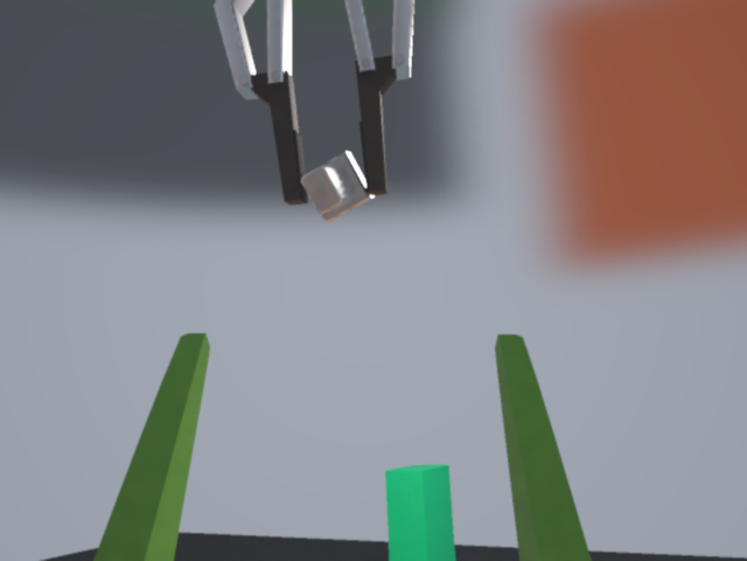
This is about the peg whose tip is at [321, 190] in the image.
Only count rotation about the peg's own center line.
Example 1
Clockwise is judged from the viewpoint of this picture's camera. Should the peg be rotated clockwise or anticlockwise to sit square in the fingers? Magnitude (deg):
22° clockwise
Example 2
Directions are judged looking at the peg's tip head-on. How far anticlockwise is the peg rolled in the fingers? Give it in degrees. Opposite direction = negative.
22
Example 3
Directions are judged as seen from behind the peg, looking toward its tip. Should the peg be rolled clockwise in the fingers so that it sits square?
no
